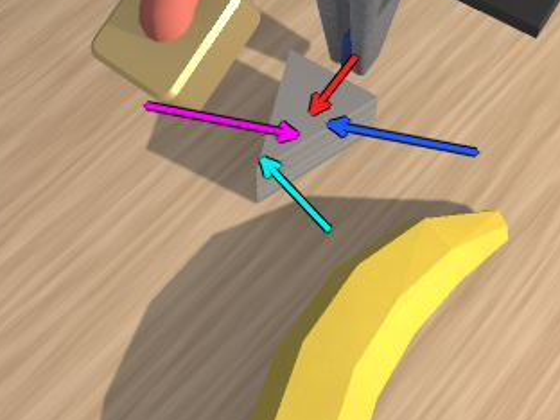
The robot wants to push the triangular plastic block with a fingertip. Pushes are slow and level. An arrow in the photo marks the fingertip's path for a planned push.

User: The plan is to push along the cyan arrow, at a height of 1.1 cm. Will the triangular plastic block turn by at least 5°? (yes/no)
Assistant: yes
